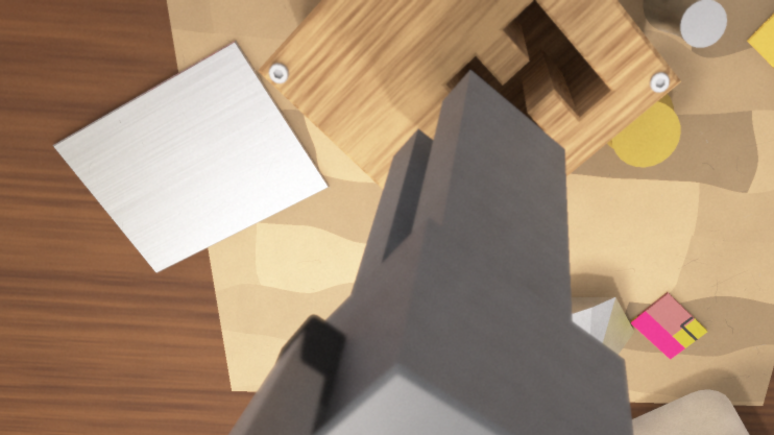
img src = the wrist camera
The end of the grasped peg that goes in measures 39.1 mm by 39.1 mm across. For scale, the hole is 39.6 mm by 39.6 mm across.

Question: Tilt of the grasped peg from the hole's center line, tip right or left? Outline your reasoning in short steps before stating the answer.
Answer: Tip at [478, 150]
50 mm back along its center line: [465, 241]
If it were straight, that would be at [477, 214]
The difference has a component of 15.0 px left
At about 3.73 px/mm, that's 15.0 / 3.73 = 4.0 mm
Its rear end leans asin(4.0 / 50) = 5° that way, so its tip points right
Final answer: right
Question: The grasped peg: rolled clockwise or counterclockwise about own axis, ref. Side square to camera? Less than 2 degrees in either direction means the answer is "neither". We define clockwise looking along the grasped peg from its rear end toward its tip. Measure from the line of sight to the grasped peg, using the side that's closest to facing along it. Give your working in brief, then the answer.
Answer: Across its tip, its midline runs from [433, 115] to [520, 184]
Square to the camera, that would run from [421, 142] to [534, 158]
So it's rolled about 33° clockwise
Final answer: clockwise
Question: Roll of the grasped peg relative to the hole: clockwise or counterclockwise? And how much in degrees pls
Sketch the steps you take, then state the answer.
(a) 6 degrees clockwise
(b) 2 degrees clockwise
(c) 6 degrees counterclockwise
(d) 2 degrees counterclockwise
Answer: Across its tip, its midline runs from [433, 115] to [520, 184]
Matched to the hole, that would run from [437, 111] to [516, 188]
So it's rolled about 6° counterclockwise
Final answer: c
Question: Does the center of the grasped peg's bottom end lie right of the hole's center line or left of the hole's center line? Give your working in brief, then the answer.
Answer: Tip at [478, 150], hole at [528, 88]
Gap along the axis ≈ 21.8 mm
Pushed straight in, it lands at [478, 129]
Its miss has a component of 53.5 px left
Scale that way ≈ 2.93 px/mm
Offset = 53.5 / 2.93 = 18.3 mm
Final answer: left
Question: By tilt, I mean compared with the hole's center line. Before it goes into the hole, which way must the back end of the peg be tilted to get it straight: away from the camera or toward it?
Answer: The back end must be tilted 9° toward the camera.
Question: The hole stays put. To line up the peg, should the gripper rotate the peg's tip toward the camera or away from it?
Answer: Rotate the tip 9° away from the camera.
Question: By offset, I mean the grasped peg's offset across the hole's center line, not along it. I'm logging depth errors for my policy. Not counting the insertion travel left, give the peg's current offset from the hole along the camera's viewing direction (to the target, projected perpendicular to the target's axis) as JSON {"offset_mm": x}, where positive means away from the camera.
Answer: {"offset_mm": 12.6}
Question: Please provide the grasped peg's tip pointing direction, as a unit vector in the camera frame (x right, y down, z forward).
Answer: [0.08, -0.64, 0.76]
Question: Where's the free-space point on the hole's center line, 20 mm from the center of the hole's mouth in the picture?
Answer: [532, 104]
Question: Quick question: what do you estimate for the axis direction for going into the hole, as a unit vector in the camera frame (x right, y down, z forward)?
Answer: [0.01, -0.50, 0.86]
